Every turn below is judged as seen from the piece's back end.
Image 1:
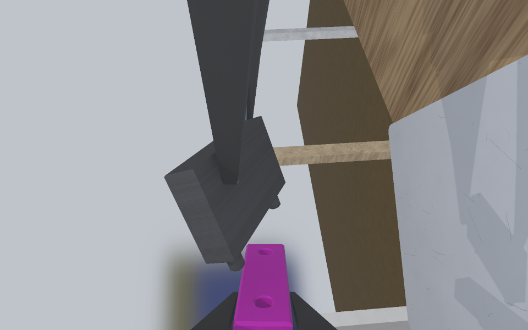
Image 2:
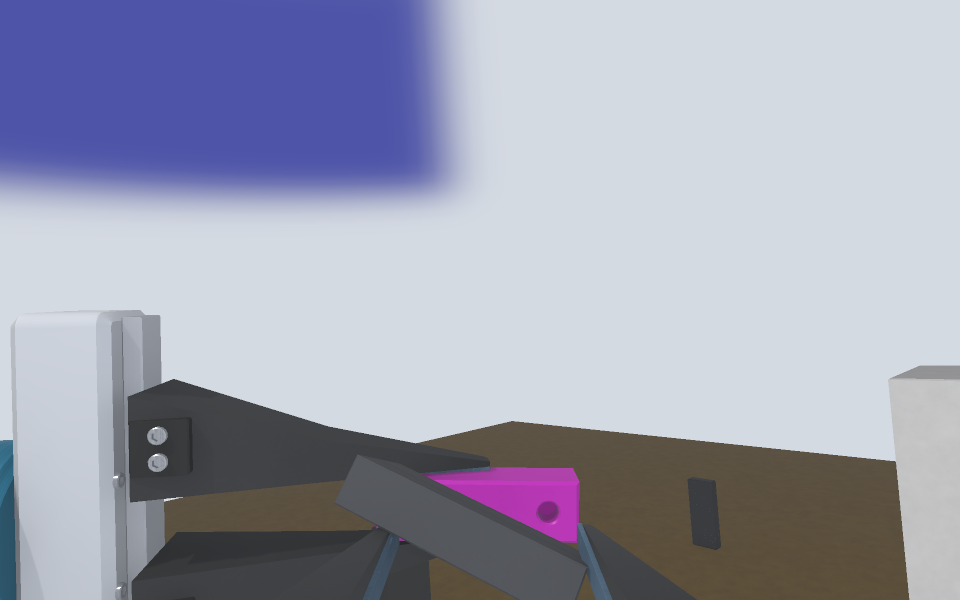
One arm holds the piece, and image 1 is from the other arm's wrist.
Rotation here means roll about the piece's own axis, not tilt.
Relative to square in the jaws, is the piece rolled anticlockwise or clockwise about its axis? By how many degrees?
23.7° clockwise
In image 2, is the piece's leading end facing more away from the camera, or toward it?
away
